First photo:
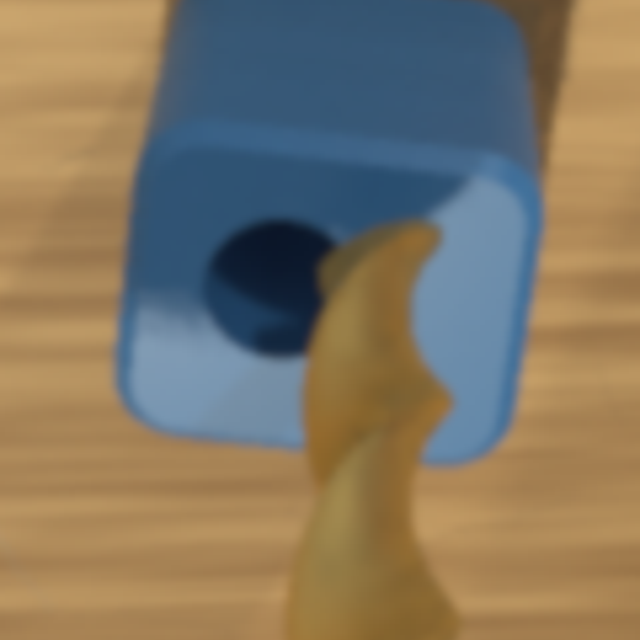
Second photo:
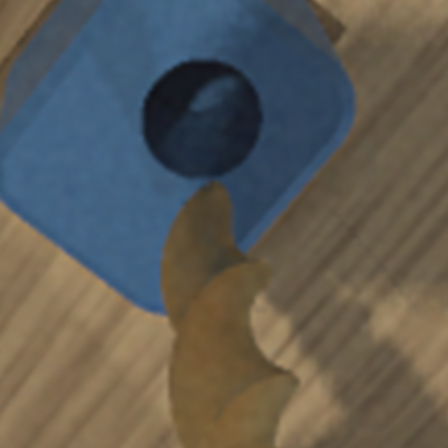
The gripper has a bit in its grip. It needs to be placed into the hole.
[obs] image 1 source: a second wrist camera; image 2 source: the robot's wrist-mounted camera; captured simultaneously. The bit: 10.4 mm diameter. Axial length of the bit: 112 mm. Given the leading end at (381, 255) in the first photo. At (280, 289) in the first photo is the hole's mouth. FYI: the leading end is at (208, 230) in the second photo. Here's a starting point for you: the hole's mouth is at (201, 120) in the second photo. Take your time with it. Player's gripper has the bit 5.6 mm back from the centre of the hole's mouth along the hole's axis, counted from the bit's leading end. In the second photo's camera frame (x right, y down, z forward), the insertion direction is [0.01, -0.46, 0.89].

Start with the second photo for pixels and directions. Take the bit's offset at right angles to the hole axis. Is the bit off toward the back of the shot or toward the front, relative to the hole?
Toward the back
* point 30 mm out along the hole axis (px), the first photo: (259, 491)
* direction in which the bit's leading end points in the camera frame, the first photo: [0.00, -0.29, 0.96]
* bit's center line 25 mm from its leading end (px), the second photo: (222, 319)
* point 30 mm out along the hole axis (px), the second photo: (218, 209)
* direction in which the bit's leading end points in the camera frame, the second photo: [0.01, -0.46, 0.89]
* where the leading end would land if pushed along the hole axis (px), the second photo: (205, 214)
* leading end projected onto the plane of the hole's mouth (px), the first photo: (381, 224)
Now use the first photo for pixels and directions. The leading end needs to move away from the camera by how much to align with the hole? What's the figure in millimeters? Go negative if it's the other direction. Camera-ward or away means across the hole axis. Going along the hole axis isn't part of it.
6.1
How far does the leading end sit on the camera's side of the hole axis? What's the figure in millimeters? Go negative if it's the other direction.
6.1
